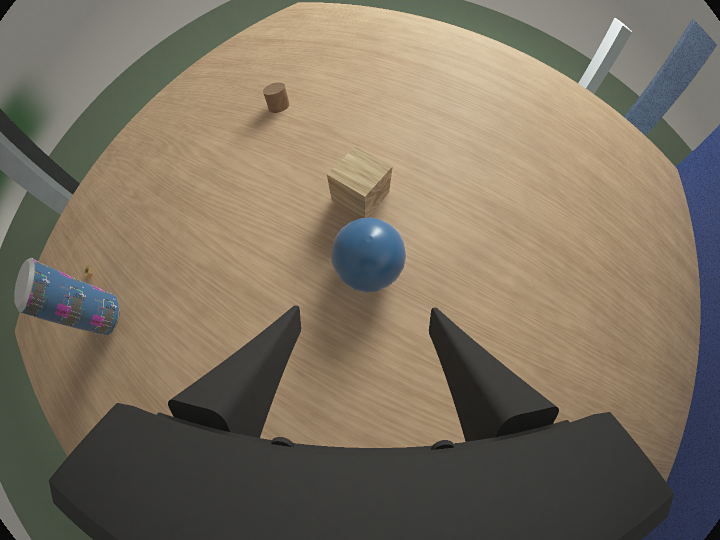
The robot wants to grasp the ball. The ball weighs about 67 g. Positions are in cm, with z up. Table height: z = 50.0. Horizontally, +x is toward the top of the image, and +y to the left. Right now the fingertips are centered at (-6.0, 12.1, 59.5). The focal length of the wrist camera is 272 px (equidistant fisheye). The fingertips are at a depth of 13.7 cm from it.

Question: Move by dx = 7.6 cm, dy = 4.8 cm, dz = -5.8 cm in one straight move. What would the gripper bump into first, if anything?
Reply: The ball

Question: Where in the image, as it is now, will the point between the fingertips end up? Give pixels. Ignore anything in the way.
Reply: (305, 235)
